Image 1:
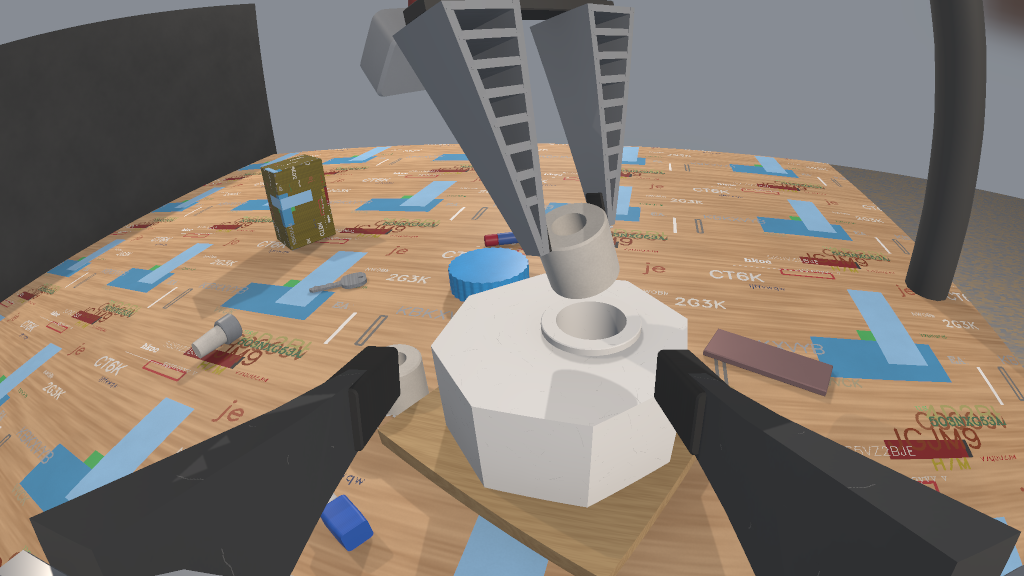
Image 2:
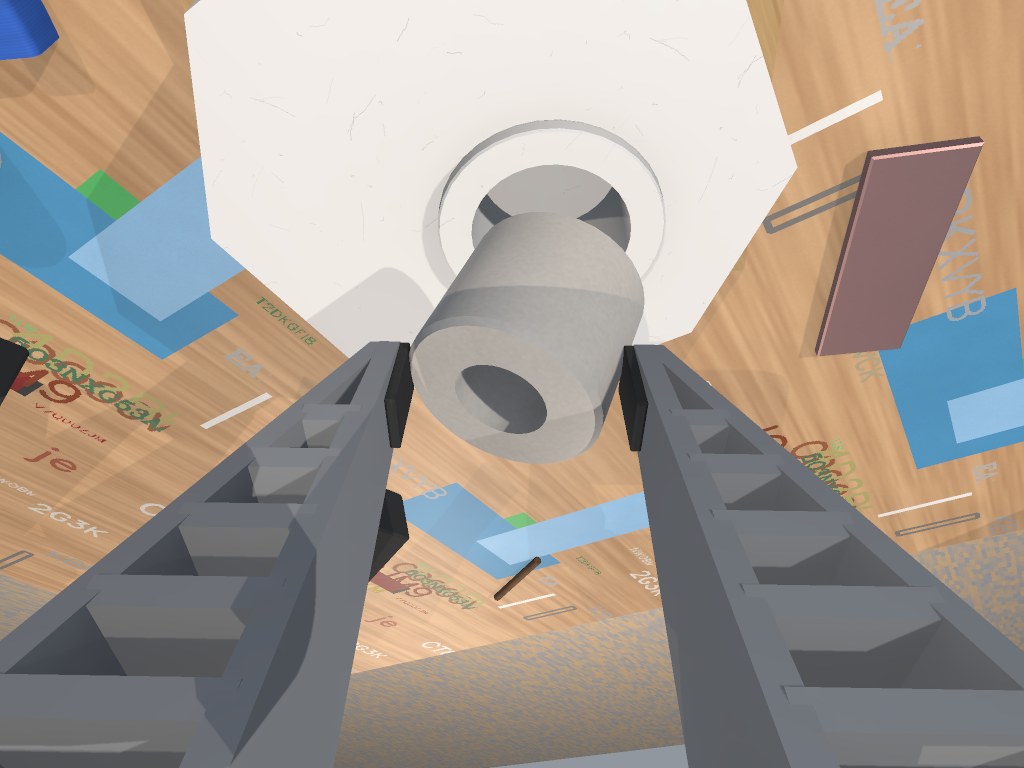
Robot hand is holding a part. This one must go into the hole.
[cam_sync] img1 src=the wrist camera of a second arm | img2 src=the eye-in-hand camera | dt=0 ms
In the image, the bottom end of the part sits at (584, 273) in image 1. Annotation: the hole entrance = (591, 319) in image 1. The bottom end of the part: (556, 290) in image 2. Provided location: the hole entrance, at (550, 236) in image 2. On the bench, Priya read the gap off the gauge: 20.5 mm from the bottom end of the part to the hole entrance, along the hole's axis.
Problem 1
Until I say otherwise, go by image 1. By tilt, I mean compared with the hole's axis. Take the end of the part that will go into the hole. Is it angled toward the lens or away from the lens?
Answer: Away from the lens
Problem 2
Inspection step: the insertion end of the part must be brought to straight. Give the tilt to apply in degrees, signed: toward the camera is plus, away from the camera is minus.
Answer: 15°
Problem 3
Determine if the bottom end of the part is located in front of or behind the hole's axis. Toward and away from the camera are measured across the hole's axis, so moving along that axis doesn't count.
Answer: Behind
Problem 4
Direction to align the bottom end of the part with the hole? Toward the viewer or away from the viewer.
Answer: Toward
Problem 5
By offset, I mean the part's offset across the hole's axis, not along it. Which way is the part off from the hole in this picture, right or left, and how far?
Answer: Left, 3 mm
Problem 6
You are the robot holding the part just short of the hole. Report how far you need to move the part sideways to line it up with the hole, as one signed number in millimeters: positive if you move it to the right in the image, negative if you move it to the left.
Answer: +3 mm
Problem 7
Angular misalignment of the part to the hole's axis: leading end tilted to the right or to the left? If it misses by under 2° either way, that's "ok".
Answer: Right
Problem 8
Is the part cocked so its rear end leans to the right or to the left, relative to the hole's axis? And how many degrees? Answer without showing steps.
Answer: 13° left
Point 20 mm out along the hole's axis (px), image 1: (592, 277)
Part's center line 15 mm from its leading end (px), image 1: (575, 245)
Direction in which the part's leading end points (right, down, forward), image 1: [0.31, 0.71, 0.63]
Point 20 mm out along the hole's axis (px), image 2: (553, 307)
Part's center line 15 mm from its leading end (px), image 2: (525, 350)
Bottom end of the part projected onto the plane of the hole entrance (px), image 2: (552, 216)
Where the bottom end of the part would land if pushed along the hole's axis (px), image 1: (583, 315)
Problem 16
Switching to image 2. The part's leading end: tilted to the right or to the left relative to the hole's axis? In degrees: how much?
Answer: 20° right
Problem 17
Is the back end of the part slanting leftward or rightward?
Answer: It slants leftward.
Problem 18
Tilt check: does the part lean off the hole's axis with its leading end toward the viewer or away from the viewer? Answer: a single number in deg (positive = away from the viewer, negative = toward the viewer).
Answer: 3
